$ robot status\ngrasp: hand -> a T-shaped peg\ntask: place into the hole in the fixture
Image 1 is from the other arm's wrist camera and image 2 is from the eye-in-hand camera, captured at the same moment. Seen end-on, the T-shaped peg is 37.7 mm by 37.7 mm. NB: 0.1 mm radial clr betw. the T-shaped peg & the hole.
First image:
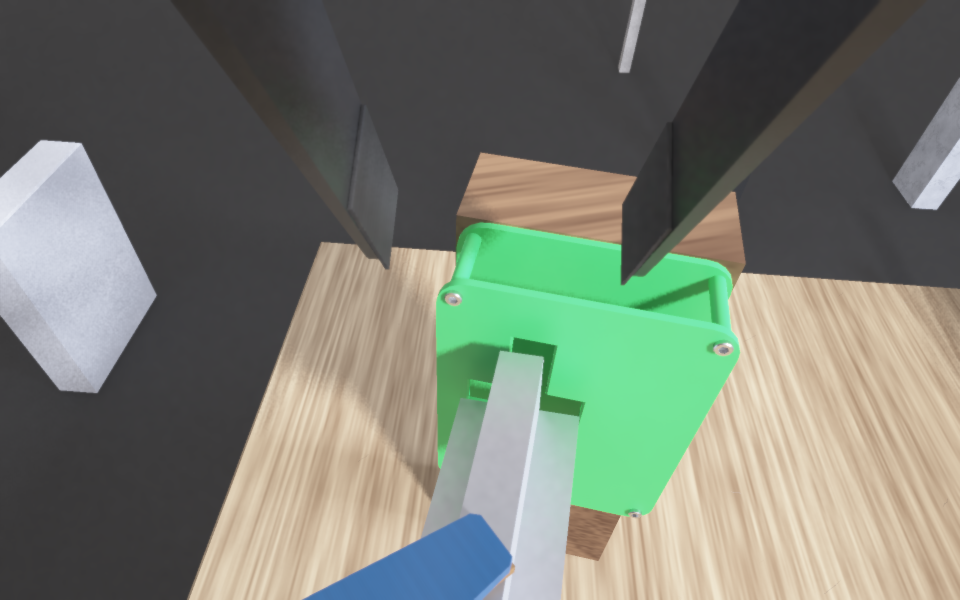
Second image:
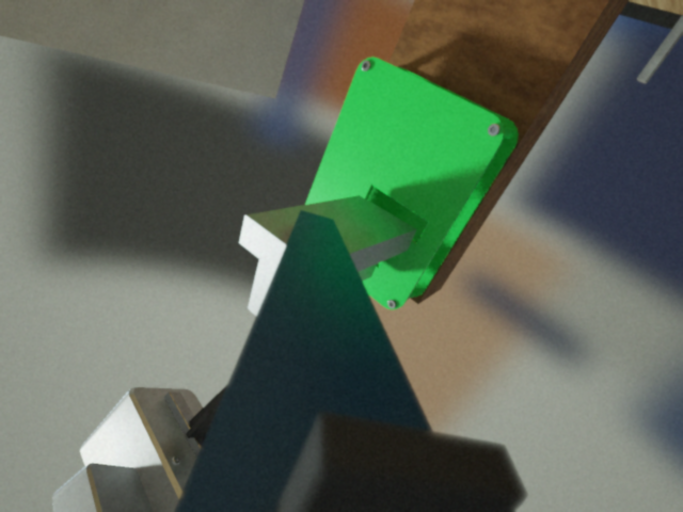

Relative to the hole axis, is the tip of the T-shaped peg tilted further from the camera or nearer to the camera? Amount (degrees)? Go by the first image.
2 deg further
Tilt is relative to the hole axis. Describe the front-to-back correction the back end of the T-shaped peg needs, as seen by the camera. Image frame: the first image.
Leaning away from the camera
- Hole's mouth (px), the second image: (383, 232)
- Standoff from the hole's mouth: 8.8 mm
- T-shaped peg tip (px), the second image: (374, 242)
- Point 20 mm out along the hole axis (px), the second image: (364, 238)
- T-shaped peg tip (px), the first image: (519, 394)
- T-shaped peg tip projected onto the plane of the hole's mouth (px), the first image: (524, 372)
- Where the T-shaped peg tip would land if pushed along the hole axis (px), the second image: (382, 239)
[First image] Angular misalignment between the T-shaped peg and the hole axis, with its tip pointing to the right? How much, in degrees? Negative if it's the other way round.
0
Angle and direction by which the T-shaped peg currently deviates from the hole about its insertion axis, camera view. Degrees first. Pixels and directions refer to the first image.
4° counterclockwise
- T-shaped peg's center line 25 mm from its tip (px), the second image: (347, 252)
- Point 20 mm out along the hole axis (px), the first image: (517, 433)
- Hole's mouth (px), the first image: (527, 380)
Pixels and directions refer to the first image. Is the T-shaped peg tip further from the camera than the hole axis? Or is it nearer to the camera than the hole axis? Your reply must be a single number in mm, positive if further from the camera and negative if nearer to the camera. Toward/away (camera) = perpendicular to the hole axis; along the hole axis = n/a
-3.8
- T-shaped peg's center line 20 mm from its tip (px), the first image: (508, 450)
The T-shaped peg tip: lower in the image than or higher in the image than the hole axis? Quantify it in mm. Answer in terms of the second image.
3.6 mm lower
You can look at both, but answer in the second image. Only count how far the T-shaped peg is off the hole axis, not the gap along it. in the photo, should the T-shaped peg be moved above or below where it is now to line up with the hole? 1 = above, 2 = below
1
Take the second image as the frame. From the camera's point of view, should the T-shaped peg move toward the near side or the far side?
Toward the near side.
